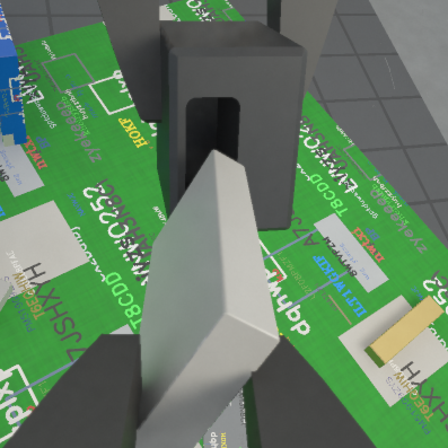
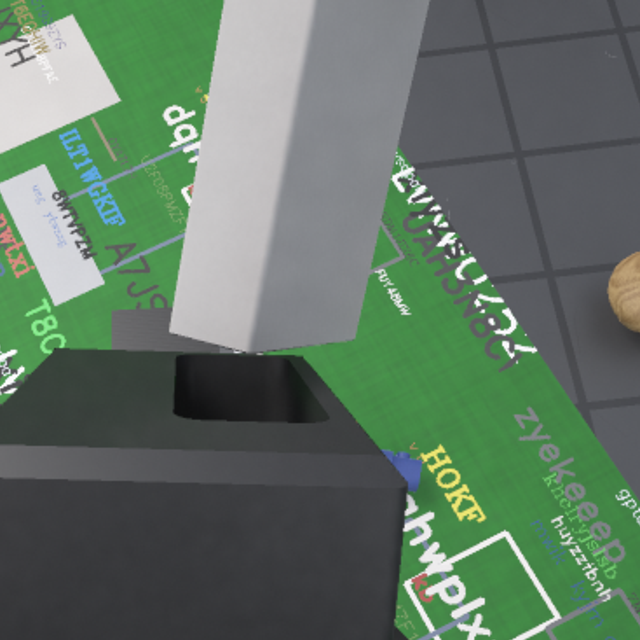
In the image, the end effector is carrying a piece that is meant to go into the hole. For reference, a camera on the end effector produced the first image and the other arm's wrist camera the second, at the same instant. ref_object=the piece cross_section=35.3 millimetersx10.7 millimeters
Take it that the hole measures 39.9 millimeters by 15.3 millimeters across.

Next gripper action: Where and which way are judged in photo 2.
Swing the piece's tail end 8.1 degrees left, pivoting on its leading end. Roll it 29.9 degrees counterclockwise, as seen from its tail end. Shift the piece 3.5 mm left and 11.7 mm to the near side. Then guide it straight in.
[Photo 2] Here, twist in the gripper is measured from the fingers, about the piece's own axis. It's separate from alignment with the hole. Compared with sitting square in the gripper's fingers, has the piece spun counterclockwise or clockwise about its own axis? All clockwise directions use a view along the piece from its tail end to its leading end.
clockwise
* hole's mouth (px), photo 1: (211, 165)
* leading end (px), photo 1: (197, 207)
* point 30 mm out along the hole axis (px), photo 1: (231, 209)
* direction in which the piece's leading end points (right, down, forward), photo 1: [-0.02, -0.43, 0.90]
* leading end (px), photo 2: (272, 337)
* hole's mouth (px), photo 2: (240, 382)
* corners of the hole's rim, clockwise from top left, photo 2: (175, 353), (286, 356), (334, 424), (172, 419)
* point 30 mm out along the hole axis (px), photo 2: (253, 106)
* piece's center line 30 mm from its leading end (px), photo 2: (320, 89)
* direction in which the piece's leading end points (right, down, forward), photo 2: [-0.17, 0.95, 0.25]
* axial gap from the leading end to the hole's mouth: 3.8 mm
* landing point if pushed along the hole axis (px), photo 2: (270, 366)
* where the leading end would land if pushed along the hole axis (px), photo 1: (195, 201)
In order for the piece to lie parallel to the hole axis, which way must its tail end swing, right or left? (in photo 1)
right
